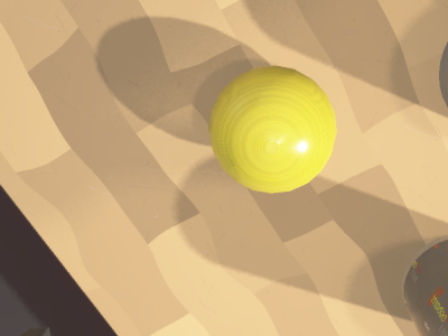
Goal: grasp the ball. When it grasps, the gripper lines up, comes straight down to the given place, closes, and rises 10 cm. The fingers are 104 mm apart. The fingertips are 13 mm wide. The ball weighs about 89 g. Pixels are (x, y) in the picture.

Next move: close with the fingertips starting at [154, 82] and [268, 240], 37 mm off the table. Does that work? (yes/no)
no
